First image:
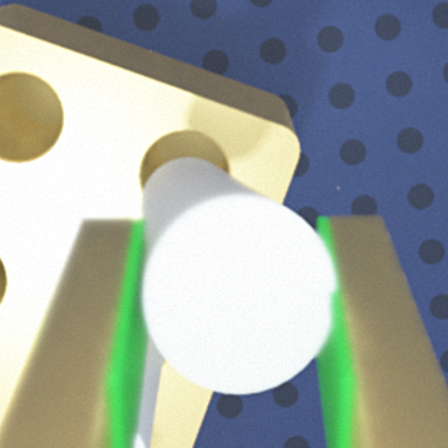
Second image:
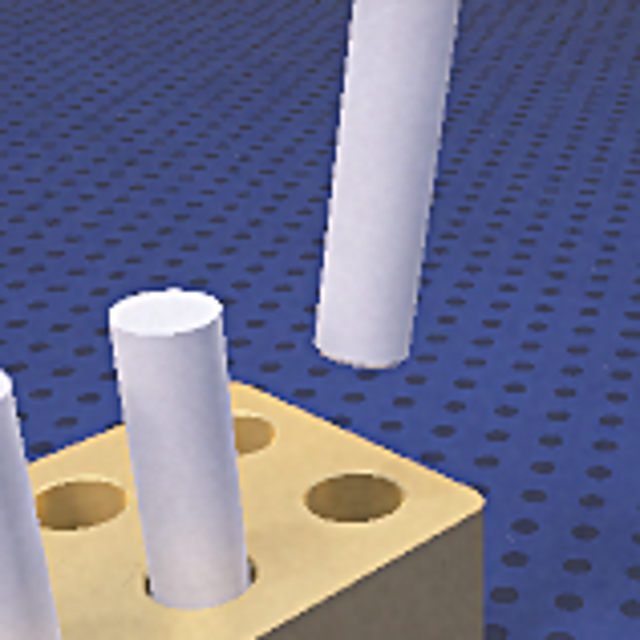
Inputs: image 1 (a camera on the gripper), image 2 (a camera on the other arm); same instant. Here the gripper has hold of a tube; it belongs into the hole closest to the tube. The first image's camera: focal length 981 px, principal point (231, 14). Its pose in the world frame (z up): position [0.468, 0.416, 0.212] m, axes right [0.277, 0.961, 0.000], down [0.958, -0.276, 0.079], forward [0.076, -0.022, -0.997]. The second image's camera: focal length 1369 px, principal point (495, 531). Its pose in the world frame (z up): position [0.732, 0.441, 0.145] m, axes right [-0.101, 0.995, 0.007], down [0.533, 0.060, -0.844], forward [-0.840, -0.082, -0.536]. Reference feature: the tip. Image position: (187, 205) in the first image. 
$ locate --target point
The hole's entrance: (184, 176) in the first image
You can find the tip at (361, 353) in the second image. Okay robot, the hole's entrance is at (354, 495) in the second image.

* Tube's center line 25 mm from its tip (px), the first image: (196, 219)
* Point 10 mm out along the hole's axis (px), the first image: (182, 188)
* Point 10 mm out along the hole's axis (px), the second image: (351, 449)
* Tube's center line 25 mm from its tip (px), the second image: (379, 214)
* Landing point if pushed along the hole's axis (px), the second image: (367, 492)
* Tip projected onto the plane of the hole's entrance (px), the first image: (194, 167)
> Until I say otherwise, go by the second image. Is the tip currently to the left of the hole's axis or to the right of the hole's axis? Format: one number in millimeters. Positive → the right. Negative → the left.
2.6
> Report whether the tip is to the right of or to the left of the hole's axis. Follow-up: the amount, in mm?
Right, 2.6 mm
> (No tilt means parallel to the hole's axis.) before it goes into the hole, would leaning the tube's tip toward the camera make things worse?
yes
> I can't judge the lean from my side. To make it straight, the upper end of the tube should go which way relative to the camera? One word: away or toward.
toward
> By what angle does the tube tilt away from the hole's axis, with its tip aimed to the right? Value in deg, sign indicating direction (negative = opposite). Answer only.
-10
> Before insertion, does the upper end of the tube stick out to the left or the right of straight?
right
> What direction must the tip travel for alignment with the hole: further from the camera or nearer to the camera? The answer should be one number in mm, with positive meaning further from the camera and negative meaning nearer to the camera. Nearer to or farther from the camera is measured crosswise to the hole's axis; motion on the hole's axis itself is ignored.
-0.8
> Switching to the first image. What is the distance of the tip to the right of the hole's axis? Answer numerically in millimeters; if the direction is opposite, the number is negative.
1.9
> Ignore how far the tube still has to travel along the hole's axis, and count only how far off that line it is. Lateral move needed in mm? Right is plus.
-1.9 mm
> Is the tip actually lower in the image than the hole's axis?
No
